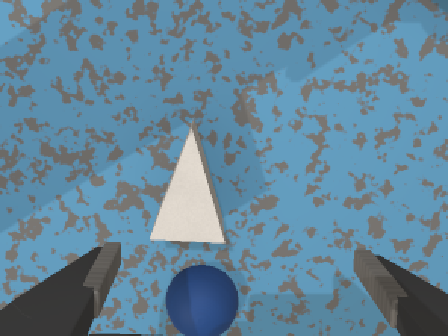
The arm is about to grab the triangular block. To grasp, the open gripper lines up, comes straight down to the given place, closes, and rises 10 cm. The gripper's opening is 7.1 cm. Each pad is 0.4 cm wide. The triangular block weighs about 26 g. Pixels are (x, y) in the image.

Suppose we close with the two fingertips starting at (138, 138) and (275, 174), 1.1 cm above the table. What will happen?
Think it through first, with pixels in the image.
Way in: clear.
The fingers overlap it by 2.0 cm from their tips.
Width at the pads: 1.1 cm
Once gripped, the pads press on it about 20° from head-on.
Weight: about 26 g
Center of mass: (190, 193), 1.9 cm horizontally from the middle of where it's gripped
The pads can hold that.
Answer: It's held firmly, and lifts cleanly.
